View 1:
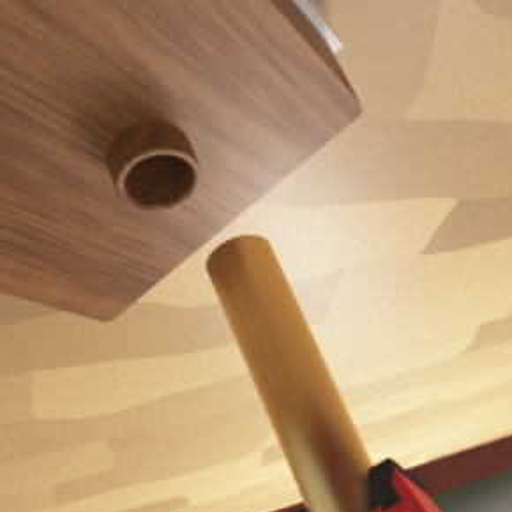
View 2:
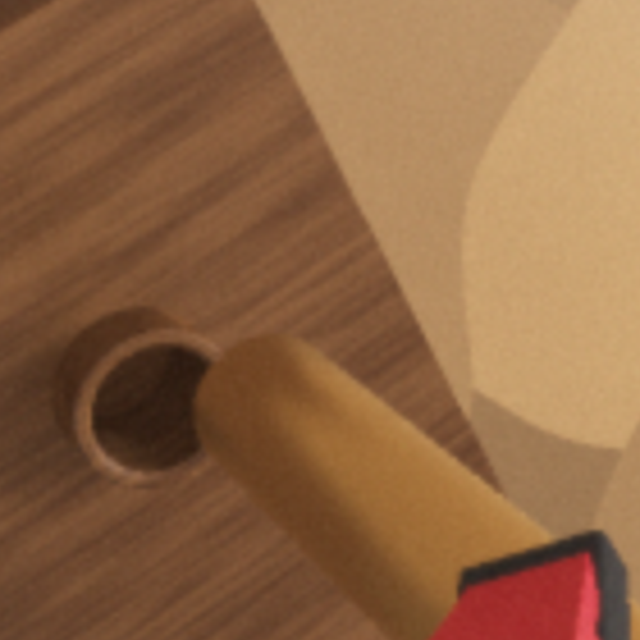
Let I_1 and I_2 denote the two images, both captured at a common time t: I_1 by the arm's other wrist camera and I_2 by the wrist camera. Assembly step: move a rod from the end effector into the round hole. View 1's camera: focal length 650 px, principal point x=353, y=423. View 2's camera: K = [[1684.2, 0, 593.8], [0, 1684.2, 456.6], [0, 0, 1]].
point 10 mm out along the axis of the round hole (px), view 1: x=171, y=212
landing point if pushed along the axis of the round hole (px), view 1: x=204, y=176
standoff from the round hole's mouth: 28.0 mm
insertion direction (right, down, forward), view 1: [-0.39, -0.87, 0.31]
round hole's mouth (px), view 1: x=160, y=183
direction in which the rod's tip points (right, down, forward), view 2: [-0.53, -0.37, 0.76]
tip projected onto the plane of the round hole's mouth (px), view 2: x=181, y=327

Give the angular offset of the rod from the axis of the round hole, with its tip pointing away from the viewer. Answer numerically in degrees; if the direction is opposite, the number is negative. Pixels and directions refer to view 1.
0.6

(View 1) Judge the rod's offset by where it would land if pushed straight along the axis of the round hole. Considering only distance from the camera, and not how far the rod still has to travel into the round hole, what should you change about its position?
Move it closer to the camera

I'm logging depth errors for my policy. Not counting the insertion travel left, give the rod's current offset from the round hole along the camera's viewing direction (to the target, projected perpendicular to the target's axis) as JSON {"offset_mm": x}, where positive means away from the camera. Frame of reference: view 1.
{"offset_mm": 3.0}
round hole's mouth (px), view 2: x=160, y=412
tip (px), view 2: x=265, y=404
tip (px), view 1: x=239, y=258
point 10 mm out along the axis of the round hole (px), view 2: x=187, y=440

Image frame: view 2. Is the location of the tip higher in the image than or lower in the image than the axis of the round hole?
higher

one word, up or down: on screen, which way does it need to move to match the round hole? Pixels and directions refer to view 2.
down

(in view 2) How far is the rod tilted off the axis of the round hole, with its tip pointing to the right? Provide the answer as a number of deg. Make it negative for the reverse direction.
0.5
